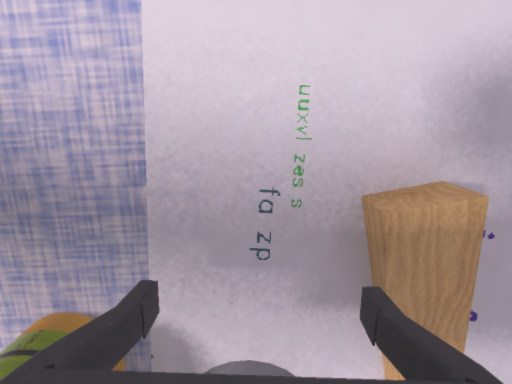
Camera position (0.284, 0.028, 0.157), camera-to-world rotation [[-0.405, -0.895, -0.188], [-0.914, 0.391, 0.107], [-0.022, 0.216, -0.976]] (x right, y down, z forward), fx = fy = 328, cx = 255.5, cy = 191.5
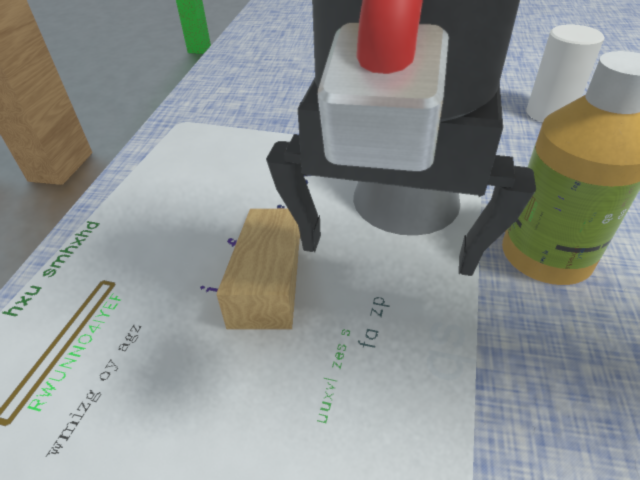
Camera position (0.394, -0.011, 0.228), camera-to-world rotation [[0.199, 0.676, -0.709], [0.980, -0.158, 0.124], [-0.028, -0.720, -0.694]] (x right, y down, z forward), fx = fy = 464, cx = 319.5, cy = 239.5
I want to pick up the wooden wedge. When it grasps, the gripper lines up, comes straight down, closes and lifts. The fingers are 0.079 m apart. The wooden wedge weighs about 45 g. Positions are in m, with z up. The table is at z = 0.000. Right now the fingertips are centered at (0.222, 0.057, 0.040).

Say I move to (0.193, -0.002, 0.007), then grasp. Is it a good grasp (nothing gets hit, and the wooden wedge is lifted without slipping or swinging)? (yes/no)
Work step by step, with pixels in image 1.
Open fingertips: (312, 266) and (476, 270)
Their height above the table: 0.007 m
Way in: clear.
The fingers overlap it by 0.018 m from their tips.
Width at the pads: 0.041 m
Once gripped, the pads press on it about 10° from head-on.
Weight: about 45 g
Center of mass: (419, 271), 0.001 m horizontally from the middle of where it's gripped
The pads can hold that.
Answer: yes

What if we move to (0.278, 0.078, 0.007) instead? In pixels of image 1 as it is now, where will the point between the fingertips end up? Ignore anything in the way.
(169, 176)

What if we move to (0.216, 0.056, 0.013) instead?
(265, 278)

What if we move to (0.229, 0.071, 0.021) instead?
(224, 273)
